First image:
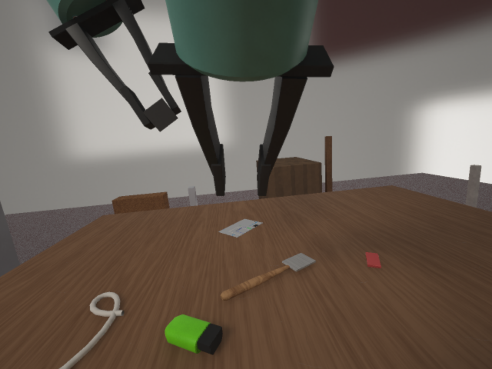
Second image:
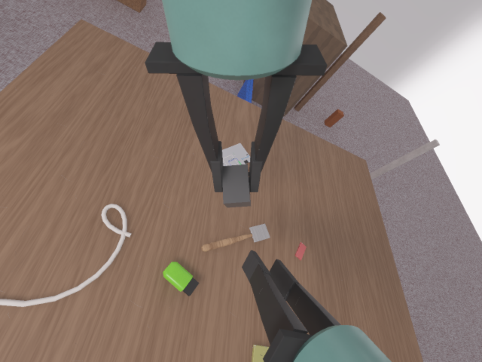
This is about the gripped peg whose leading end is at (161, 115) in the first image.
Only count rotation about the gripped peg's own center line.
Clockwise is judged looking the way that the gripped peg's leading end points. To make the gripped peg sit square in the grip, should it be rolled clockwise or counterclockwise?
counterclockwise
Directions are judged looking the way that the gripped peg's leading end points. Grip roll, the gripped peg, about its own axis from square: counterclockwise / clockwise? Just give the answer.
clockwise
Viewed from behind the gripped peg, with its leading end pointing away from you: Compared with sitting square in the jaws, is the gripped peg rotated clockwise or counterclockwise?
clockwise
